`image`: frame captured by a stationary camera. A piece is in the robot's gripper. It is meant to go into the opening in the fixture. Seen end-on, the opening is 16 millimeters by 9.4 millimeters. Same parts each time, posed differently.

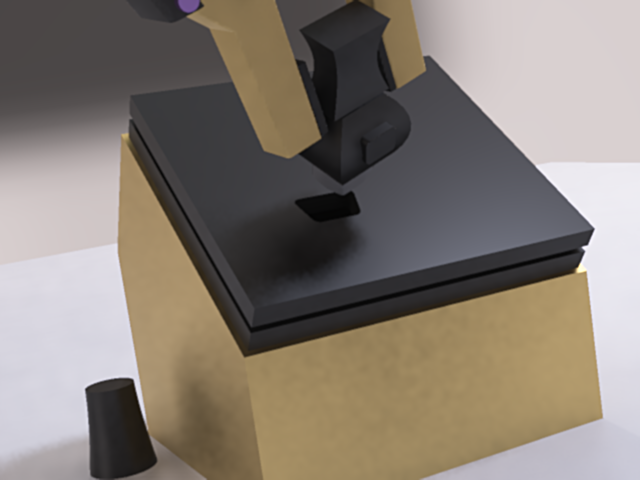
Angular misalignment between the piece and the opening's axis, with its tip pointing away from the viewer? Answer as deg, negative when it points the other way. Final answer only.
6
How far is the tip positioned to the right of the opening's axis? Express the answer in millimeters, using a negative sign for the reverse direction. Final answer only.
2.5
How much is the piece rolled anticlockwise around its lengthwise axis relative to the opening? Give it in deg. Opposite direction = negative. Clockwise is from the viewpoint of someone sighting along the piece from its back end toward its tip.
16
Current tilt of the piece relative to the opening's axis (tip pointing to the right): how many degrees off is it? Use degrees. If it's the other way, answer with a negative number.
9
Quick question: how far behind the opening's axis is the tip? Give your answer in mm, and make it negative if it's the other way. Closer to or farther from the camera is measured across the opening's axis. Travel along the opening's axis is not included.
4.6
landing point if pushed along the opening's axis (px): [343, 197]
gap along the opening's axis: 4.2 mm

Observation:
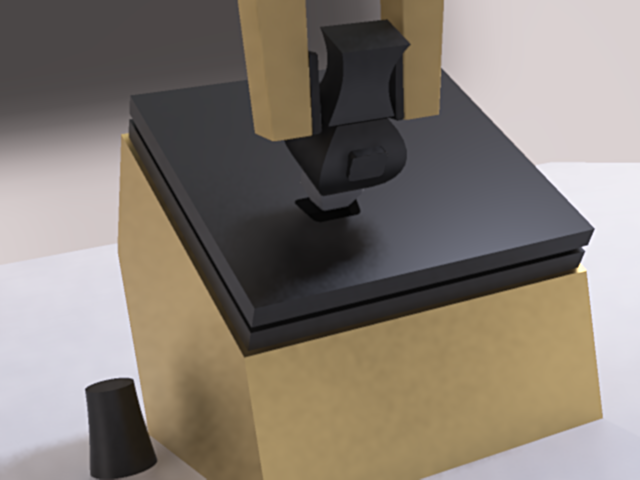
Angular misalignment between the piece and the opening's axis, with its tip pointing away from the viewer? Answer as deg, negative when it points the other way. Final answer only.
0
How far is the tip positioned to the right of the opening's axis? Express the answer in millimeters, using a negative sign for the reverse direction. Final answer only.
0.0
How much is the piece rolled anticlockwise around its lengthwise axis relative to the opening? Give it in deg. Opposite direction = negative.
0
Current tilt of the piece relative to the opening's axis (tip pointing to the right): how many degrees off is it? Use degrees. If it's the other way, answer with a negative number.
0
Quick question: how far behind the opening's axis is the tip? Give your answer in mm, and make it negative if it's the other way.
0.0
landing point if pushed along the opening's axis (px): [330, 206]
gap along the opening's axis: 1.5 mm

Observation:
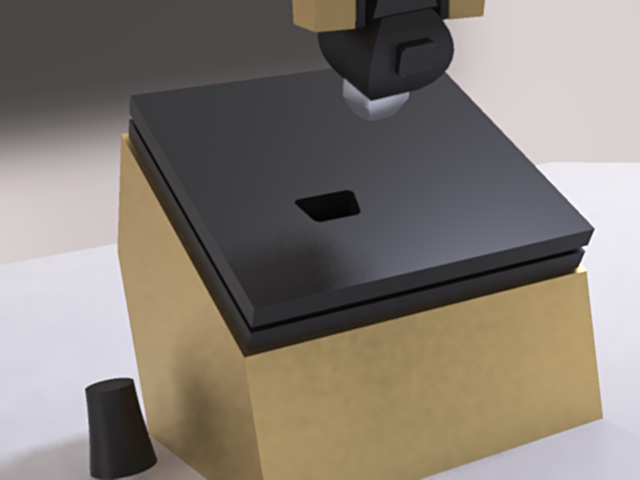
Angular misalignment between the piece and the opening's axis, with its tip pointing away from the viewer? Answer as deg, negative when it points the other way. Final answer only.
-3
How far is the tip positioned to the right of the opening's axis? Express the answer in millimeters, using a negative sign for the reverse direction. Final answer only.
5.7
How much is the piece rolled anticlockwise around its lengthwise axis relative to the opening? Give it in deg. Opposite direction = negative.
6
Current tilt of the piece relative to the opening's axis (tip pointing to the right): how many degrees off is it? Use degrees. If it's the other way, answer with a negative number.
4
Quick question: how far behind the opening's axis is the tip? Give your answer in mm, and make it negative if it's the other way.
3.6
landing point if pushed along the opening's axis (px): [355, 202]
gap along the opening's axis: 26.1 mm
